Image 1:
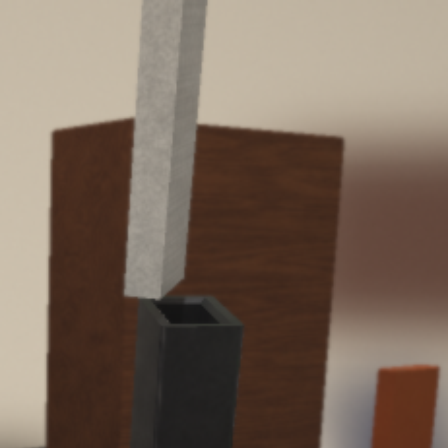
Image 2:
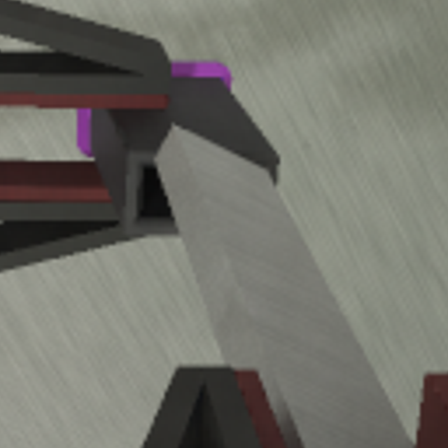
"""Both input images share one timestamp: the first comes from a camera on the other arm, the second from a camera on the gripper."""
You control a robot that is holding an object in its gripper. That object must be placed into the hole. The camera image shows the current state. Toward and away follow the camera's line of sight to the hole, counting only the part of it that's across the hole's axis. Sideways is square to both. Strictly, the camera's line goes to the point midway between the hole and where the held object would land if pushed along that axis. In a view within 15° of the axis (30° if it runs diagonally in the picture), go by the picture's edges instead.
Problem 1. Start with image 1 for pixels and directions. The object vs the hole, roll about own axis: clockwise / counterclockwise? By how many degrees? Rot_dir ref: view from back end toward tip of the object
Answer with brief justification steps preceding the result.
Across its tip, its midline runs from [137, 284] to [172, 288]
Matched to the hole, that would run from [137, 286] to [172, 286]
So it's rolled about 25° clockwise
=> clockwise, 25 deg
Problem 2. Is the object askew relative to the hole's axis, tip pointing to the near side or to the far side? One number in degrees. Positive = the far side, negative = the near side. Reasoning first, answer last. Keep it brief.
If it were straight, the object would be seen about 79° from end-on
It's seen about 76° from end-on
Its back end leans 79 - 76 = 3° to the near side, so its tip points to the far side
=> 3
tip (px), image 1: [154, 286]
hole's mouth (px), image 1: [188, 309]
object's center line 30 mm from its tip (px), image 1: [173, 38]
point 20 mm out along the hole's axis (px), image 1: [200, 152]
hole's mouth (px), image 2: [201, 194]
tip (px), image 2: [210, 164]
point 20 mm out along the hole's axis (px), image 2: [231, 248]
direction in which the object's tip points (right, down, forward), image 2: [0.00, -0.40, 0.92]
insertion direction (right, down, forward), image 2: [-0.05, -0.40, 0.92]
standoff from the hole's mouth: 3.1 mm
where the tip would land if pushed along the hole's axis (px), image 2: [205, 157]
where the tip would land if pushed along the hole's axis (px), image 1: [153, 309]
